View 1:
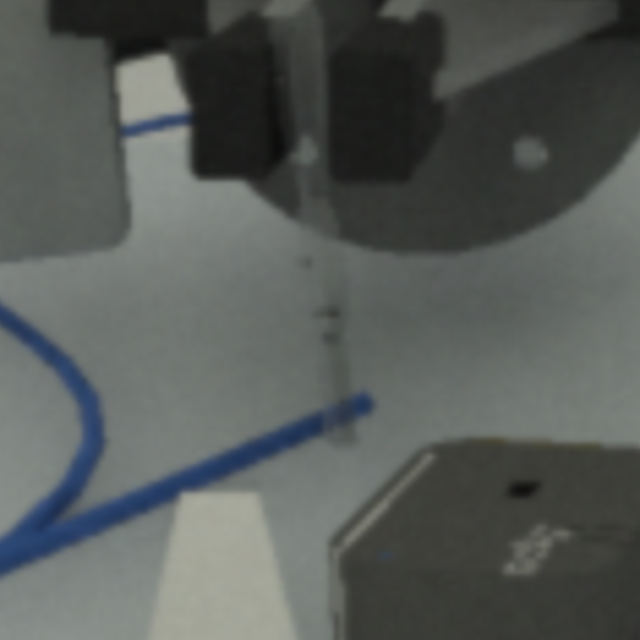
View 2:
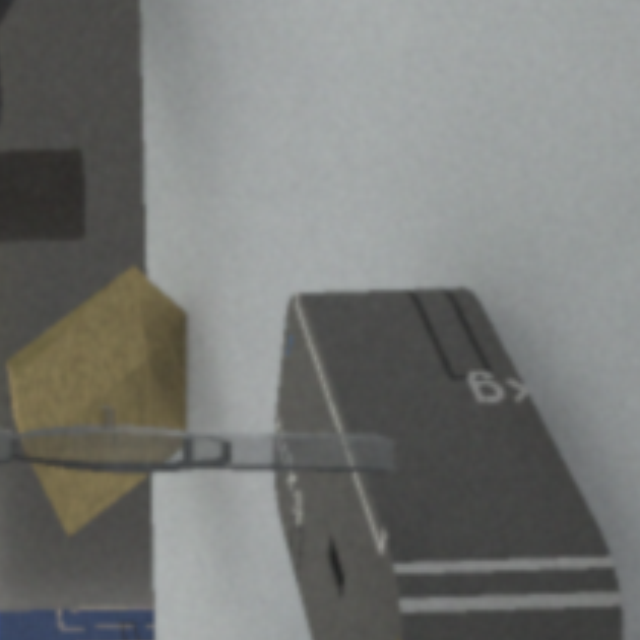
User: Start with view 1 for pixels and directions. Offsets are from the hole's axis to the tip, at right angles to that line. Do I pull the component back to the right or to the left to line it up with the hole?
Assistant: right
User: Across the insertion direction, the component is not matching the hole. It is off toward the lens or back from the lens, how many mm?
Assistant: Back from the lens, 16.5 mm.
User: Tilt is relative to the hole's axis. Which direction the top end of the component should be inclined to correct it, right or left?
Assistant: It should be inclined to the right.
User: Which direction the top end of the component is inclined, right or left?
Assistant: It is inclined to the left.
